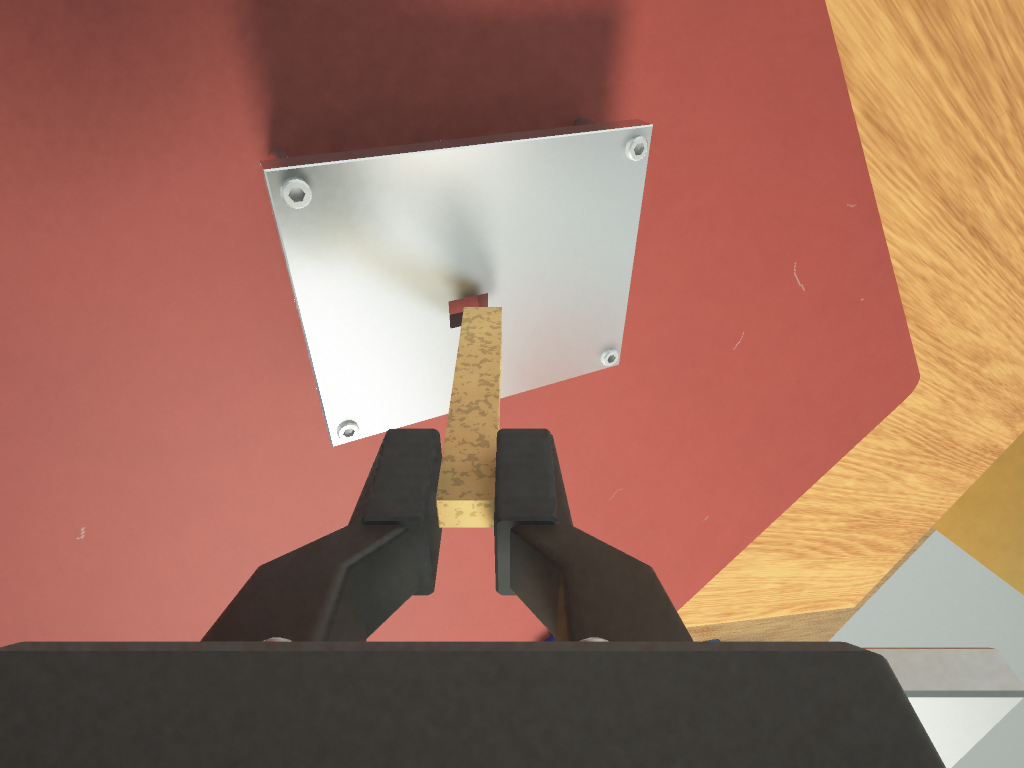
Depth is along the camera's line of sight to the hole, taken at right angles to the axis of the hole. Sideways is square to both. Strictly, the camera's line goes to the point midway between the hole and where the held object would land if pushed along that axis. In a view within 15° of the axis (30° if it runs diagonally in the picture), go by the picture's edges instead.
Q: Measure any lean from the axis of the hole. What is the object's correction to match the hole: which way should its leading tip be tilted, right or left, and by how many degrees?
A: Left, 20 degrees
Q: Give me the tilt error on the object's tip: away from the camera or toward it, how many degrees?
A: Away from the camera, 16°
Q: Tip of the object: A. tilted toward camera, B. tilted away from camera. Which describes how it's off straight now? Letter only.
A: B
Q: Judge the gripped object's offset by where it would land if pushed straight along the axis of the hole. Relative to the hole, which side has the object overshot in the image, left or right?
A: Right
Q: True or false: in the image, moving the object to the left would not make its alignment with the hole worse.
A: True
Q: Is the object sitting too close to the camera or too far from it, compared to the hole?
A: Too far
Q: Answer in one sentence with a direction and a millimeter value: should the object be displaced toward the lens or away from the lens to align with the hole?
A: It should be displaced 1.2 mm toward the lens.
